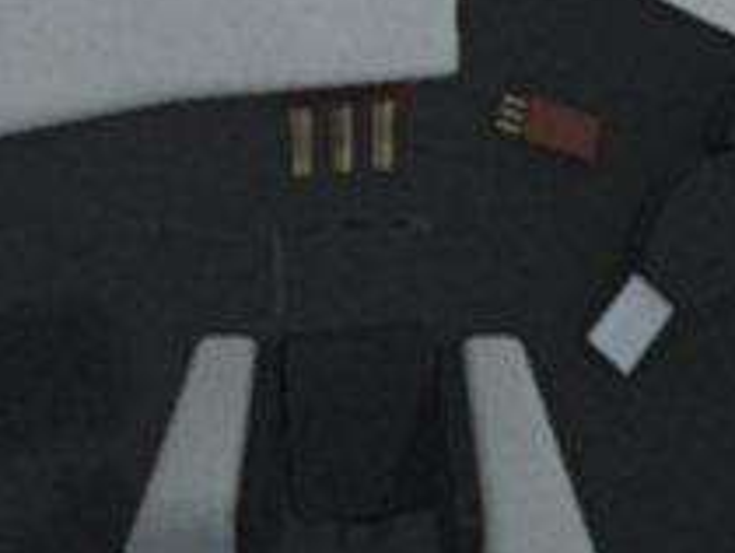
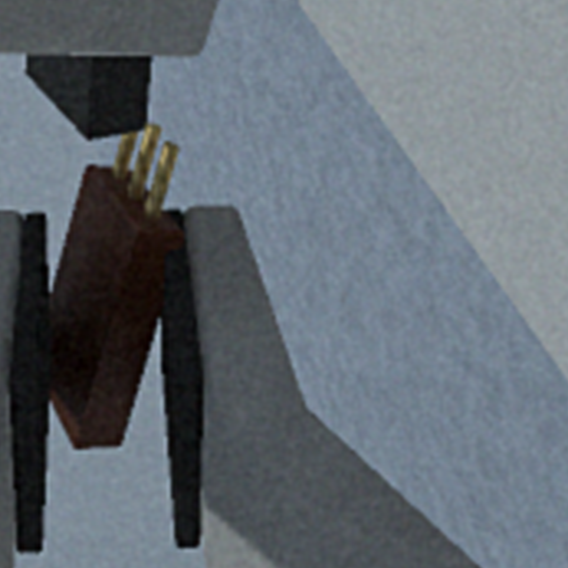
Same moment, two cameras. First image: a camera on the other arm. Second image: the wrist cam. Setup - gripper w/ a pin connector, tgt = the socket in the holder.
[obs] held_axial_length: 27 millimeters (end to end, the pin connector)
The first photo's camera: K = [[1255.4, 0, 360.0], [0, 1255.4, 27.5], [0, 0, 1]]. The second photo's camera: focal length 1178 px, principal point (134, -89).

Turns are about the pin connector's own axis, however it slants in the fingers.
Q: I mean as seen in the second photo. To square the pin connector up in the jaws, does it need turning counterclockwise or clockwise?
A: clockwise

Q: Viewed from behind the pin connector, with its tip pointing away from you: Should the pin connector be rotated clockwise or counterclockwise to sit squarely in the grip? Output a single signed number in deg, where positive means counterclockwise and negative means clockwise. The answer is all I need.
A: 22
